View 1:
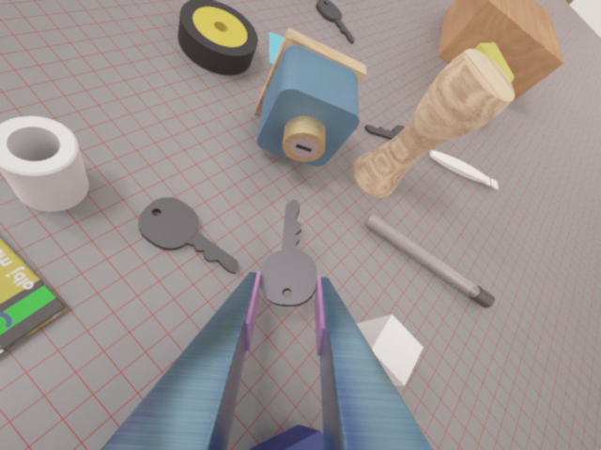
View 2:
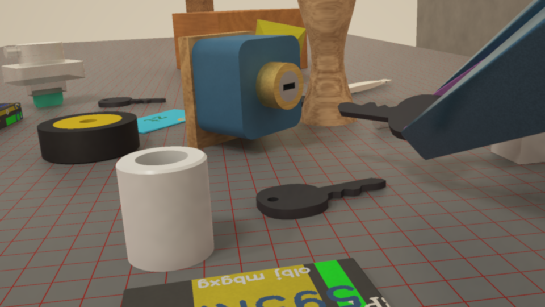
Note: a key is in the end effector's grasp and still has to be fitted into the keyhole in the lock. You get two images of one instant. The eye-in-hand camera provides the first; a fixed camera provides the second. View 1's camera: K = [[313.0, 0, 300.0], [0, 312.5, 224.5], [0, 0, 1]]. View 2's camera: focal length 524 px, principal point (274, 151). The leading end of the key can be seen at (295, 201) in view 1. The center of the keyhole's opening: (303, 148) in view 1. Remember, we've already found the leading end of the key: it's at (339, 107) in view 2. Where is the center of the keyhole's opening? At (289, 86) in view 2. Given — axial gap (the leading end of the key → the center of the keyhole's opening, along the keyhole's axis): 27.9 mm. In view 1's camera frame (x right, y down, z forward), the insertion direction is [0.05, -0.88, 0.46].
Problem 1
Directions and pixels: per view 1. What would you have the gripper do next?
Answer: Twist the key 28° clockwise, as seen from its back end. Shift the key 2.5 mm to the right and 6.5 mm toward the viewer. Then push it straight in.

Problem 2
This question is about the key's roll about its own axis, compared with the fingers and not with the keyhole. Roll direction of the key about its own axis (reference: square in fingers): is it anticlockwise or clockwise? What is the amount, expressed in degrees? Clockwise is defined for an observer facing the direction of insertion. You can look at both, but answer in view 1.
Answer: 6° anticlockwise
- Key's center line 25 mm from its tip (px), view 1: (291, 249)
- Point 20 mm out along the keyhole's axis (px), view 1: (301, 180)
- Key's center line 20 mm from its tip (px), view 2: (380, 112)
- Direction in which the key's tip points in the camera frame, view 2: [-0.75, -0.16, 0.65]
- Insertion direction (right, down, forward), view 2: [-0.75, -0.15, 0.65]
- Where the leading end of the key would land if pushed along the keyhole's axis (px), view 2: (289, 101)
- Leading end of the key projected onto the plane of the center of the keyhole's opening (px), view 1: (298, 156)
